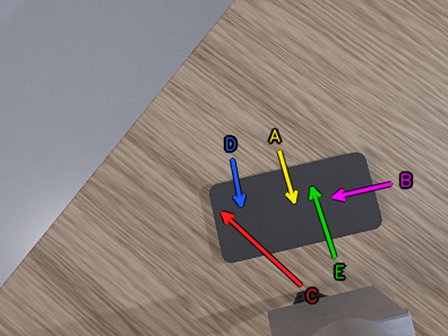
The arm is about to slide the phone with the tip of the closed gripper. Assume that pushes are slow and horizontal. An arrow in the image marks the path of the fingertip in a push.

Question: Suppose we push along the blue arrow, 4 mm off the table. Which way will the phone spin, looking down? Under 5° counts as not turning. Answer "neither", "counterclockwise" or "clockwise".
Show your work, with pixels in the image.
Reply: The push goes from [232, 159] to [241, 205].
In the image, it goes mostly down.
The center of mass is at [294, 206].
The push's line passes left of the center of mass.
Pushing down, left of the center of mass, turns it counterclockwise.
Answer: counterclockwise
